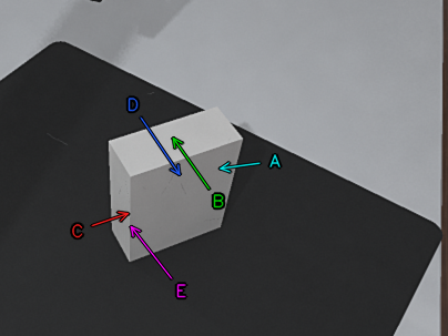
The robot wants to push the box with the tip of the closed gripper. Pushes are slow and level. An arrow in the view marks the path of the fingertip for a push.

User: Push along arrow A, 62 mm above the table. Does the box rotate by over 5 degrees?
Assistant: No.
